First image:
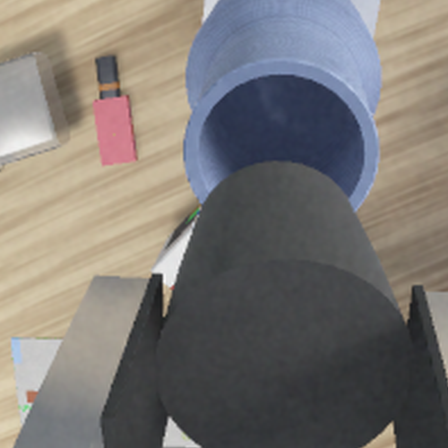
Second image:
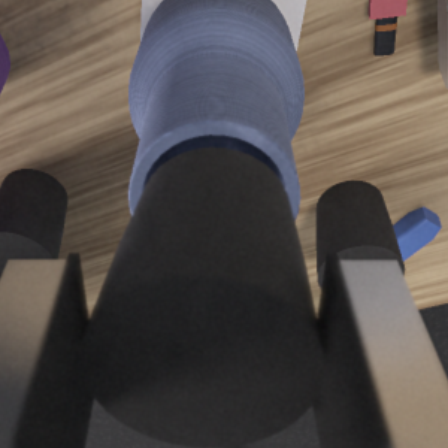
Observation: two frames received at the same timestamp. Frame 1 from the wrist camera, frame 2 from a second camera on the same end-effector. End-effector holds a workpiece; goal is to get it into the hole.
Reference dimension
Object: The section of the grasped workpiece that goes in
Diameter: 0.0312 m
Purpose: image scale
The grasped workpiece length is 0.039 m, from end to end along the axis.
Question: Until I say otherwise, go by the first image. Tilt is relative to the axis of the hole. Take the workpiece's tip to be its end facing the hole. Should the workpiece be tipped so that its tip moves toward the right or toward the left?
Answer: Its tip should move toward the right.

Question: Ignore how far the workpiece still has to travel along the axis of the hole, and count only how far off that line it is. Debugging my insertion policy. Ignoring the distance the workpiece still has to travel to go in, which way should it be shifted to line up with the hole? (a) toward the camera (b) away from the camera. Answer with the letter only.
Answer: a

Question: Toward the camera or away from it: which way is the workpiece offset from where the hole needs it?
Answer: Away

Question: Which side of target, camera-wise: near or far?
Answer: Far.
